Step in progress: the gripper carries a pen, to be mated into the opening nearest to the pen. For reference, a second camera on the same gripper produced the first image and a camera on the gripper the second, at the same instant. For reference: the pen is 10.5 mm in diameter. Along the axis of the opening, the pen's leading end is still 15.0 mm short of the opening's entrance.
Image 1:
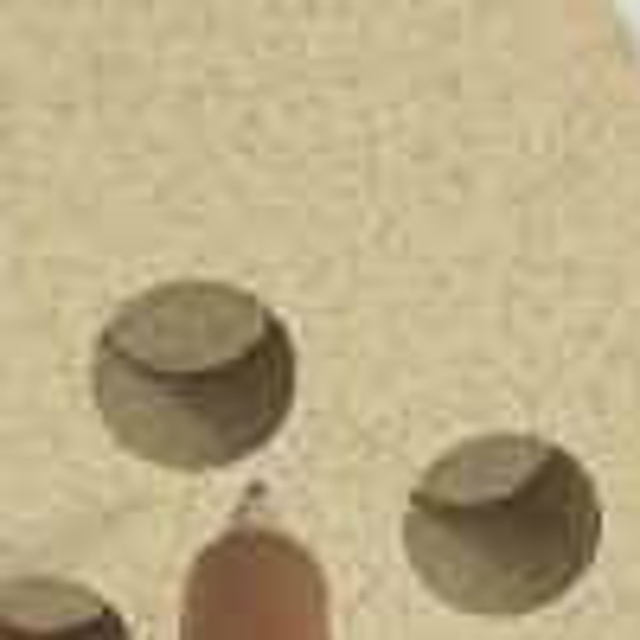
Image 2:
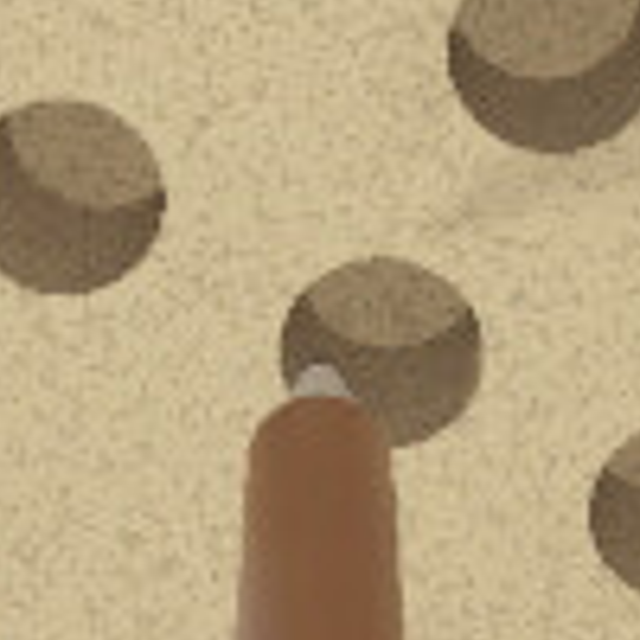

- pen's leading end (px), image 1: (255, 486)
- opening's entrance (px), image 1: (194, 376)
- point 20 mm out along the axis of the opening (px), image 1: (201, 455)
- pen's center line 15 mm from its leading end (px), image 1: (255, 554)
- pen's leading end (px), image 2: (319, 359)
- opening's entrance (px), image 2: (381, 354)
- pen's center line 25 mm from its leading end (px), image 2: (319, 472)
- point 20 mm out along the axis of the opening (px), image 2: (374, 434)
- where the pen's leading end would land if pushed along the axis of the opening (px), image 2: (328, 303)
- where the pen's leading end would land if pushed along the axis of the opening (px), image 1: (247, 425)

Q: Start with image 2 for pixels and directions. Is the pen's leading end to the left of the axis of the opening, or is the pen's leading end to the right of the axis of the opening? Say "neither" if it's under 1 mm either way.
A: left

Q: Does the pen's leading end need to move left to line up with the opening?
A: no

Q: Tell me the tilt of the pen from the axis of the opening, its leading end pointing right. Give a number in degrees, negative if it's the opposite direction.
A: -3

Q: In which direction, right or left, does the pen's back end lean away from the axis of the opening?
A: right

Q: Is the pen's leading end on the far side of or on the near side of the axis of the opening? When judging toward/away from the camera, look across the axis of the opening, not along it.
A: near side

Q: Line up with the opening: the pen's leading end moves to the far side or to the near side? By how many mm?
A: 4.0 mm to the far side

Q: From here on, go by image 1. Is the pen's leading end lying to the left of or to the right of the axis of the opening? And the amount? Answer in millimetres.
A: 3.9 mm right

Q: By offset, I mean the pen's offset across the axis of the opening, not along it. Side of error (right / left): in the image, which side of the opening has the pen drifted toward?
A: Right
